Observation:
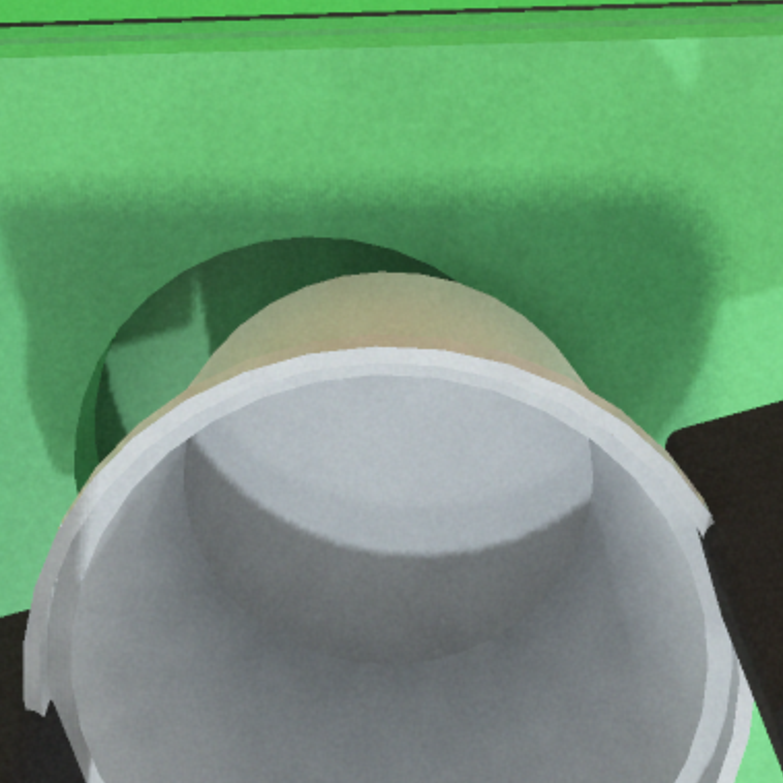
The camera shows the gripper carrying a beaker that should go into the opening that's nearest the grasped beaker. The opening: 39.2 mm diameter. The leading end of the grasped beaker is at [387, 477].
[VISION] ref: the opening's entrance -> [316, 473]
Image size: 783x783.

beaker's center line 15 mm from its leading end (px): [388, 570]
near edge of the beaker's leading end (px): [417, 274]
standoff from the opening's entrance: 3 mm
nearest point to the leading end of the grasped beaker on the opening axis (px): [313, 488]
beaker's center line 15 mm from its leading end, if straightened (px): [380, 563]
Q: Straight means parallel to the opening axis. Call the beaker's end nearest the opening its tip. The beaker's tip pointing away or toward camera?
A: toward
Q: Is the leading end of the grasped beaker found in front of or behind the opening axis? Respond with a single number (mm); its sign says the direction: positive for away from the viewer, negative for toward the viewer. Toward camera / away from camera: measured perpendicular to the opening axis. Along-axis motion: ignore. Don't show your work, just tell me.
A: -2
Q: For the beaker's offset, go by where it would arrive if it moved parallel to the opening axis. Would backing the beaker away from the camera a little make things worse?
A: No
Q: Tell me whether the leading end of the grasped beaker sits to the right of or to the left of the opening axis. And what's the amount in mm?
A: 6 mm right
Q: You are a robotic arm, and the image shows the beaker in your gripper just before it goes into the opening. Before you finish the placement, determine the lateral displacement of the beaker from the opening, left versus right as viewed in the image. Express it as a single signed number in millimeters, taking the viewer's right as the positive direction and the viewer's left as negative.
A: +6 mm
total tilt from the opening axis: 3°
